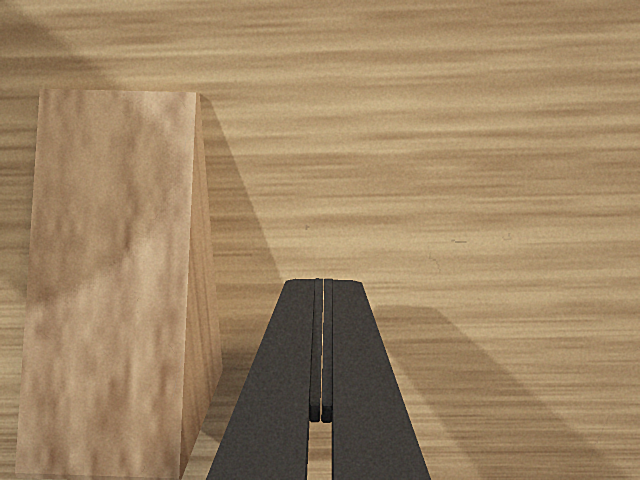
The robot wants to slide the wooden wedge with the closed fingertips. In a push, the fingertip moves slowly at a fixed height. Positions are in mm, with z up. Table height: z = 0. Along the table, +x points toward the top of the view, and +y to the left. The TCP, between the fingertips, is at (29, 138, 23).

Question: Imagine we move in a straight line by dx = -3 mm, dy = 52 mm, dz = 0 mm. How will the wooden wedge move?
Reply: It slides, and turns counterclockwise by about 5° (seen from above).

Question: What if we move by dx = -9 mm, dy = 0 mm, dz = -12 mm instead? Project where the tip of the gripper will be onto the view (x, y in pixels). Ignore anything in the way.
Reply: (323, 295)

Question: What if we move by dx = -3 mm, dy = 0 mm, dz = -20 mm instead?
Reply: (324, 266)

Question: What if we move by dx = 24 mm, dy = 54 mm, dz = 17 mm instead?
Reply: (86, 228)

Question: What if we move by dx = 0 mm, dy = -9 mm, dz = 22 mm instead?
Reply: (359, 333)

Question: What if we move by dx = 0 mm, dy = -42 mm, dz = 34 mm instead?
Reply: (528, 368)

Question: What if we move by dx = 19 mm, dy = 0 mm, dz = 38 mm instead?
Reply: (321, 291)
